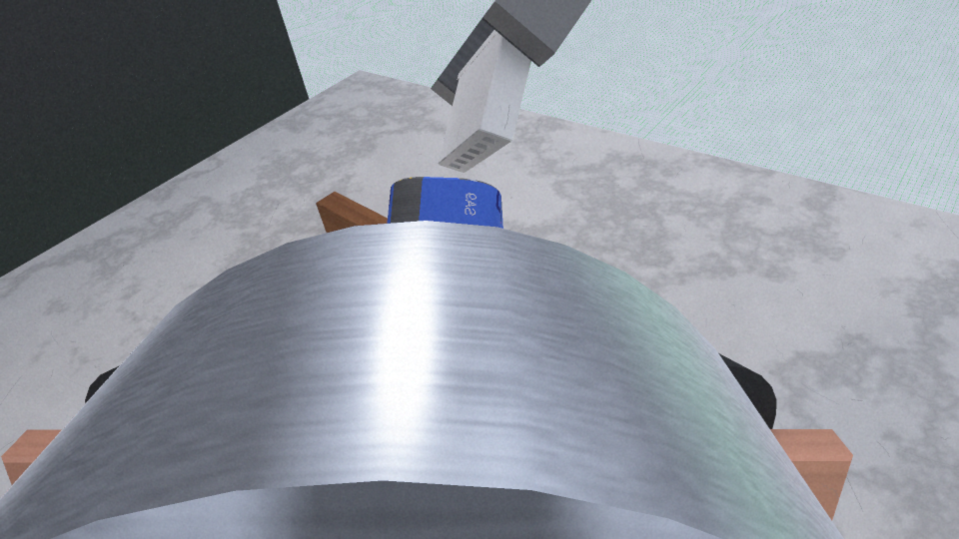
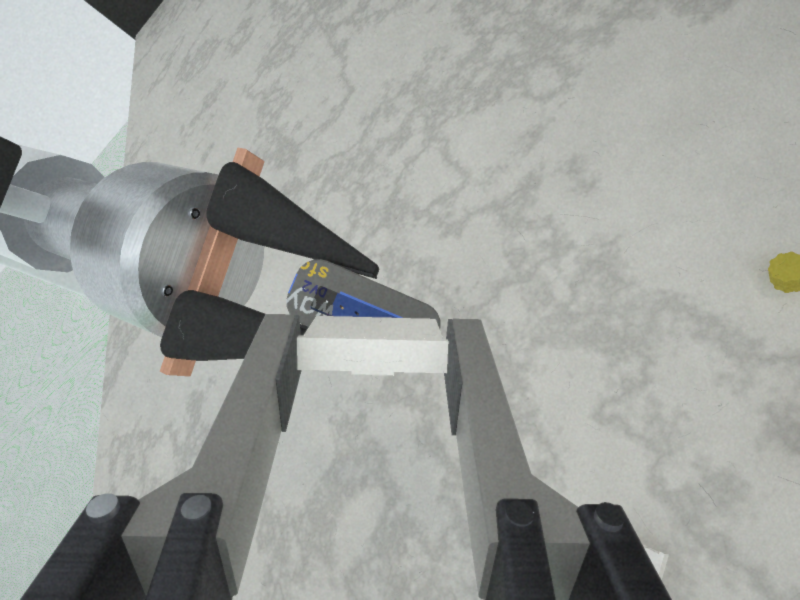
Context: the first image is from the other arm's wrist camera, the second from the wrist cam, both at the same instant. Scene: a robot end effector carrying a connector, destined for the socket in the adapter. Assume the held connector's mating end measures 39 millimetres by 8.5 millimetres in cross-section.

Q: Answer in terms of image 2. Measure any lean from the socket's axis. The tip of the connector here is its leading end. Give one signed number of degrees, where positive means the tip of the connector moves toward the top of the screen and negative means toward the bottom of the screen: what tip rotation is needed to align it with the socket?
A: -7

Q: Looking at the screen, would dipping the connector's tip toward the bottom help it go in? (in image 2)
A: Yes

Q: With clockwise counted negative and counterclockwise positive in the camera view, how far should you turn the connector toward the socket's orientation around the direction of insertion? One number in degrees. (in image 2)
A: -22°

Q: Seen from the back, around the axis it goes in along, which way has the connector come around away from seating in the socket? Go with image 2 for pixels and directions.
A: Counterclockwise

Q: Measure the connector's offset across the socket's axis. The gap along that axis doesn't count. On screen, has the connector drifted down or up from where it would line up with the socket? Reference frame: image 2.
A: Down

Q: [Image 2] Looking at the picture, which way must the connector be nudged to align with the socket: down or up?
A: Up

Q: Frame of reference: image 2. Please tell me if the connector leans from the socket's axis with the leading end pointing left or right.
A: Right

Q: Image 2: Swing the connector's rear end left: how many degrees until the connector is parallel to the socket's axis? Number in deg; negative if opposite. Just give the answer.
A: -9

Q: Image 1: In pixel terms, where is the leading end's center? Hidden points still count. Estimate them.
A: (471, 154)

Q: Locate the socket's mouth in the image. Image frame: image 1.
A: (460, 219)

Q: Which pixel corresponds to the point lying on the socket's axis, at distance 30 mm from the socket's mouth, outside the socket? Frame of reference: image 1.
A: (468, 108)

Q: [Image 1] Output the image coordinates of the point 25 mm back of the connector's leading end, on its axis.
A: (493, 63)

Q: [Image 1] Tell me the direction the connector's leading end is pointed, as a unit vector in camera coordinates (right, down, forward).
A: [-0.23, 0.97, -0.12]

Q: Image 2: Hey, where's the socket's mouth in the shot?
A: (365, 318)

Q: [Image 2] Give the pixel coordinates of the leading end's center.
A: (375, 329)

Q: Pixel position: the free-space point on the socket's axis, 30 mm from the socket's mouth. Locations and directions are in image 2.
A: (376, 327)

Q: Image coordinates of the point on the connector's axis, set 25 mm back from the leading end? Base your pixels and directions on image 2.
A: (373, 352)

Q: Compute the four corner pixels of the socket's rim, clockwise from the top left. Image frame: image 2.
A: (319, 284), (420, 327), (410, 349), (309, 308)

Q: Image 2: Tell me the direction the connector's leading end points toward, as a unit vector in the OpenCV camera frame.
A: [-0.02, -0.19, 0.98]

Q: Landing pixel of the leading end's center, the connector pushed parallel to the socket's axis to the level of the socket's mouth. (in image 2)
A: (369, 323)

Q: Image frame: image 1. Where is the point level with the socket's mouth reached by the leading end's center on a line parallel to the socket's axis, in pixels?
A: (466, 222)
